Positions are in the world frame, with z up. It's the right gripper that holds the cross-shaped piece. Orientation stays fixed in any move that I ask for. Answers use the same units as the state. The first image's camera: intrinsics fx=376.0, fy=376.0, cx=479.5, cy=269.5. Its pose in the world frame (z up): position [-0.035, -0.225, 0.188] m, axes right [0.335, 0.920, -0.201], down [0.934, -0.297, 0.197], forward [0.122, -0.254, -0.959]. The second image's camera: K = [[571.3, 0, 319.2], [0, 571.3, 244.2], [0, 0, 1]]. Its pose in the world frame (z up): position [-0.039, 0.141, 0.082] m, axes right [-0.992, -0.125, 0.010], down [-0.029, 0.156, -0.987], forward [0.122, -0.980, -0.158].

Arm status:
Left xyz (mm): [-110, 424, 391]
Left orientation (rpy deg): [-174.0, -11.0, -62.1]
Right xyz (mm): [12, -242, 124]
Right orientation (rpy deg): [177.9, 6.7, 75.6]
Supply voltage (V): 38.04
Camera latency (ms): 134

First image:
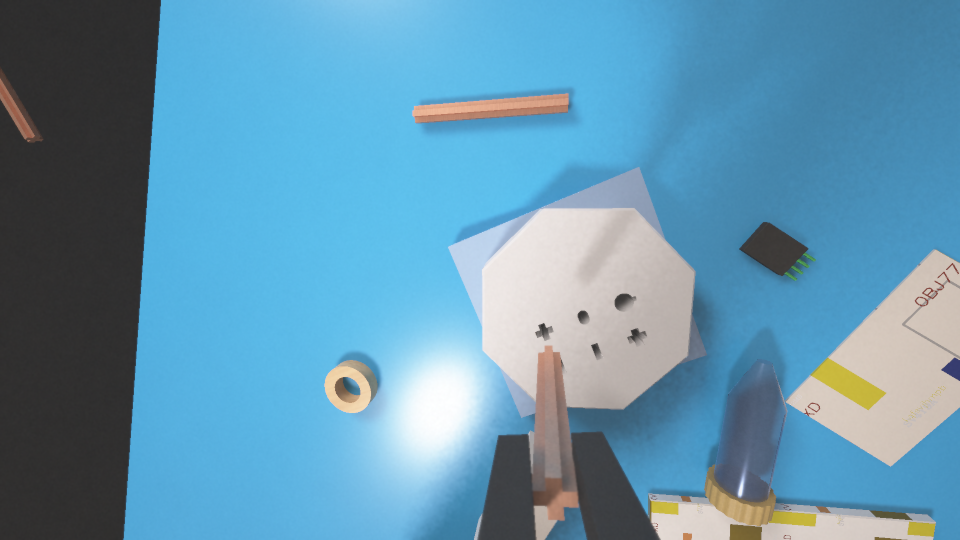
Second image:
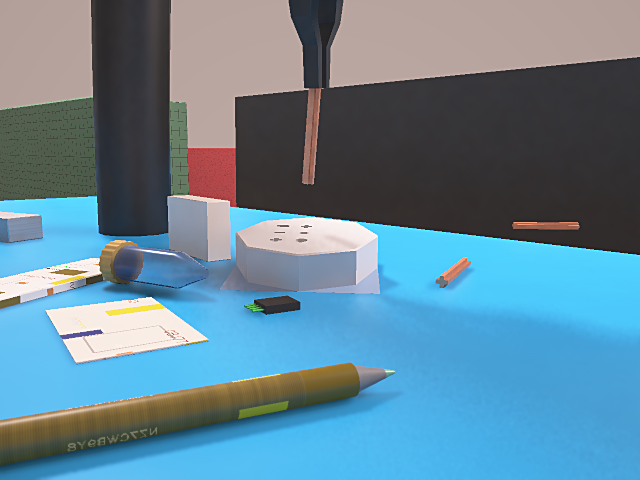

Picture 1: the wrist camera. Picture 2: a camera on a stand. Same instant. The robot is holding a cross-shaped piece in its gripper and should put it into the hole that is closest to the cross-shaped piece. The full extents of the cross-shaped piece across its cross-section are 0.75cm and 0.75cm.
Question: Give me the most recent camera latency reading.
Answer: 134 ms
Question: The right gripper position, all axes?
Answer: [12, -242, 124]
